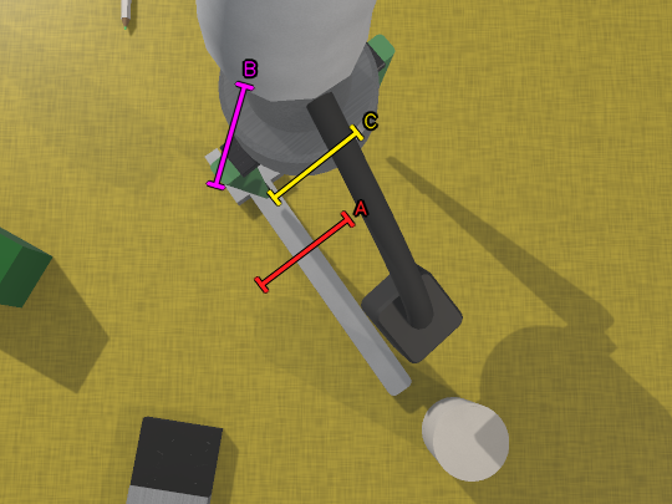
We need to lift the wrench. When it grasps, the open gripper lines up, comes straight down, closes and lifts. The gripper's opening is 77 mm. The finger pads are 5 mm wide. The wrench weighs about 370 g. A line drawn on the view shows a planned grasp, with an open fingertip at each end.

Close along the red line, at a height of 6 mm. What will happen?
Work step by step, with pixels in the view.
Open fingertips: [261, 284] and [347, 219]
Way in: clear.
The fingers overlap it by 4 mm from their tips.
Width at the pads: 17 mm
Once gripped, the pads press on it head-on.
Weight: about 370 g
Center of mass: [305, 252], 1 mm horizontally from the middle of where it's gripped
The pads can hold that.
Answer: It's held firmly, and lifts cleanly.
